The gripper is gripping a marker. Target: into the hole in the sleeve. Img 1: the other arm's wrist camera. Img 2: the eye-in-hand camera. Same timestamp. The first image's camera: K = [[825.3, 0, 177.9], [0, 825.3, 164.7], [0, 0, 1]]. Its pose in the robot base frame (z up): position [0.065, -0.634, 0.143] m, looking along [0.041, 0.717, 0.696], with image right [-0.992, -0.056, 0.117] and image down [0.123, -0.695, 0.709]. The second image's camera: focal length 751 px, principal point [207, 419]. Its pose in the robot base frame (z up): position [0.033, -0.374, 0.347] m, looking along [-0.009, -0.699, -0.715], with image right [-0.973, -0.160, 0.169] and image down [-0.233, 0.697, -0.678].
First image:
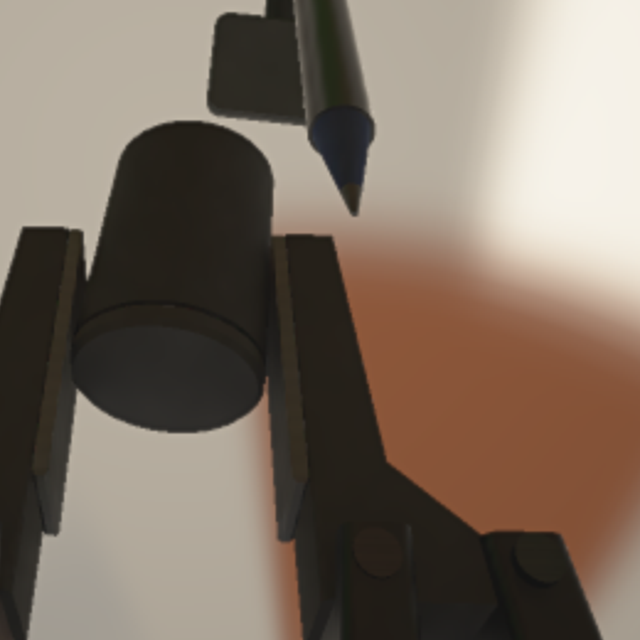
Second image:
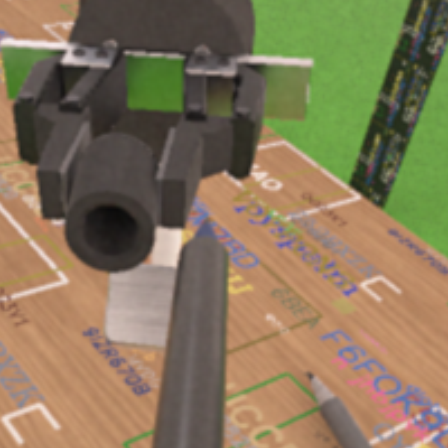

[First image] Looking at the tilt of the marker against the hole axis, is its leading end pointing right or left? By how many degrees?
right, 3 degrees

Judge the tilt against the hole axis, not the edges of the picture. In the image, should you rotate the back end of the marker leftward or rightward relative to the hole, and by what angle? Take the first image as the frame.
Rightward, 3°

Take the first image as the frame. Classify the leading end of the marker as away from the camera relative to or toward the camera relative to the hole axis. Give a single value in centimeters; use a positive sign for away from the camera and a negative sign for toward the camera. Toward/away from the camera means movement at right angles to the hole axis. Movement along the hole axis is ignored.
0.79

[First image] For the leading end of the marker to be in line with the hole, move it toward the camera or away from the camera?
toward

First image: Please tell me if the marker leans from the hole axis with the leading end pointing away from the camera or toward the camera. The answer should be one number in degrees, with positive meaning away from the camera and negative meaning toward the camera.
-5

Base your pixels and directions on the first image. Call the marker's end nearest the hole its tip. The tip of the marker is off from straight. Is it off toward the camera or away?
toward
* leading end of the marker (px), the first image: [354, 214]
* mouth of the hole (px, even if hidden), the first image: [194, 181]
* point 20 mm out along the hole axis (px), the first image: [206, 102]
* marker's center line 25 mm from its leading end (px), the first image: [340, 125]
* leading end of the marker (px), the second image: [207, 220]
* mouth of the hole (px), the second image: [109, 233]
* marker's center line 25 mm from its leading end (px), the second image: [203, 264]
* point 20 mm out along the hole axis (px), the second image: [103, 275]
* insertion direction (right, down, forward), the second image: [-0.01, -0.69, 0.72]
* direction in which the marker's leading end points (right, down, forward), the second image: [0.04, -0.63, 0.78]
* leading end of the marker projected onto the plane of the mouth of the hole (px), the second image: [206, 215]
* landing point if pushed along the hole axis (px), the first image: [355, 225]

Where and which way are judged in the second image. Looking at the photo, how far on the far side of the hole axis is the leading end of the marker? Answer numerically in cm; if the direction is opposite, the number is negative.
-0.79

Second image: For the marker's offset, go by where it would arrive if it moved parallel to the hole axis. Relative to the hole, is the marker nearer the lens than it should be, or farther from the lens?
Nearer

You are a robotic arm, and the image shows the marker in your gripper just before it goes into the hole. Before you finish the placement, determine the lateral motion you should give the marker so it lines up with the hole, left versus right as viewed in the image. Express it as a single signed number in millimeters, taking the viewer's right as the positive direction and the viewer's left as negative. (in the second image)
-25.1 mm

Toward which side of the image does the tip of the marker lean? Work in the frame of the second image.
Right
